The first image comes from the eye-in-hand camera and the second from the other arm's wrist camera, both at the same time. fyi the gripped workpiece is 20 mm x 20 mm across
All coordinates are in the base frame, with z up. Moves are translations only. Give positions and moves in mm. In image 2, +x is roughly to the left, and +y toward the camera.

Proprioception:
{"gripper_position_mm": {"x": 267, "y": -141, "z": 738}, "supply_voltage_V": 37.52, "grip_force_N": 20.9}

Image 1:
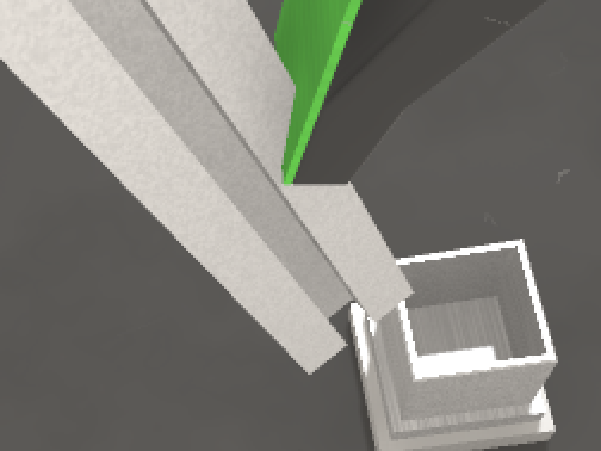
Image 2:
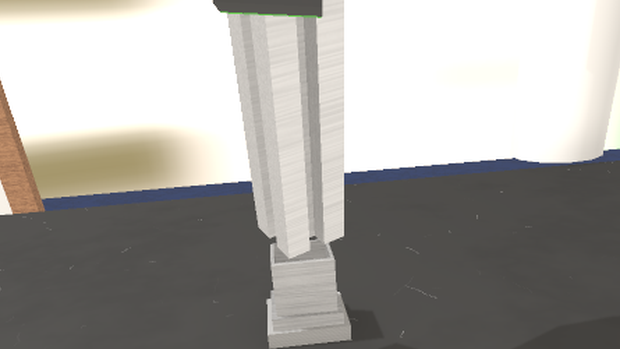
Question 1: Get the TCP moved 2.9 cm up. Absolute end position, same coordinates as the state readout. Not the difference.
{"x": 267, "y": -141, "z": 767}
